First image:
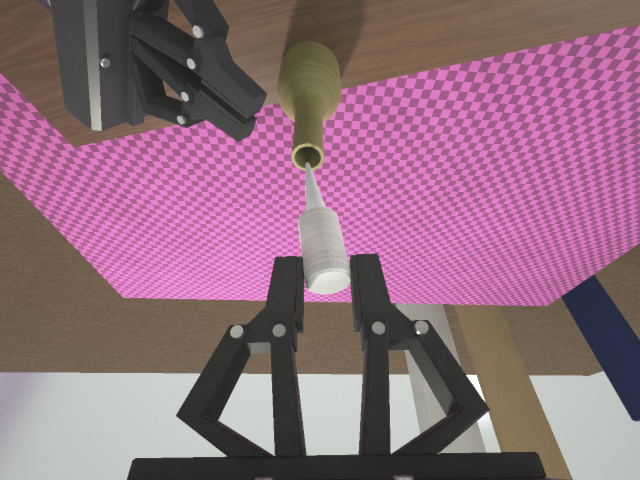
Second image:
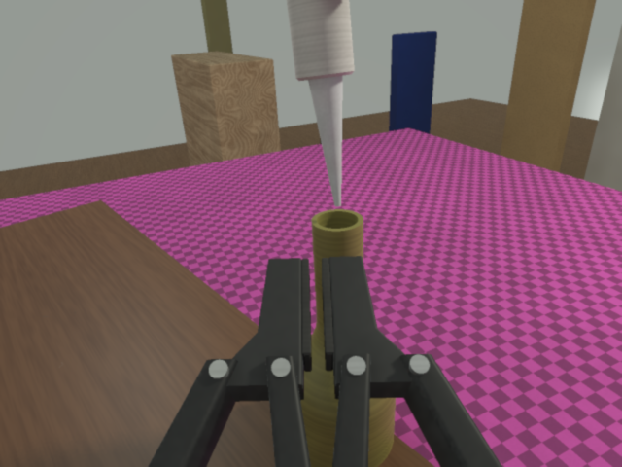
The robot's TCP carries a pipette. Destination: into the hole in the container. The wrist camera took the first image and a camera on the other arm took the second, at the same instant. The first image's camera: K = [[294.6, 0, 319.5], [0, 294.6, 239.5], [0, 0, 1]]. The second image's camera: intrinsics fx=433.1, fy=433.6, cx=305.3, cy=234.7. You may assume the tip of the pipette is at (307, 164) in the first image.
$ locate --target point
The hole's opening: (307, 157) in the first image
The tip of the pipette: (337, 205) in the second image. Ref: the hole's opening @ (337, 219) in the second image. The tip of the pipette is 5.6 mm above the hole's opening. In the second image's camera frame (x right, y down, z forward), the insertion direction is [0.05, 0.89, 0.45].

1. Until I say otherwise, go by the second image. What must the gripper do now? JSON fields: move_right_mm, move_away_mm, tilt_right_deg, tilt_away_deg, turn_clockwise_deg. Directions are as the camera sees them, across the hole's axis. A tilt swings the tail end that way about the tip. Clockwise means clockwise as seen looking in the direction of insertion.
{"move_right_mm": -0.4, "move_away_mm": -0.1, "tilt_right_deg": 4, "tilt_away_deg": -6, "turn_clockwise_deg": 0}
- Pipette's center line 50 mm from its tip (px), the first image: (318, 226)
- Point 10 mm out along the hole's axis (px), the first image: (307, 168)
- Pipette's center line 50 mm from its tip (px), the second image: (323, 63)
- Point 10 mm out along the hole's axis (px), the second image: (336, 195)
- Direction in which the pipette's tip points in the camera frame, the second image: [0.12, 0.93, 0.34]
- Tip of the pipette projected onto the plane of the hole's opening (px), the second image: (338, 219)
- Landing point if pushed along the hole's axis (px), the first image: (307, 158)
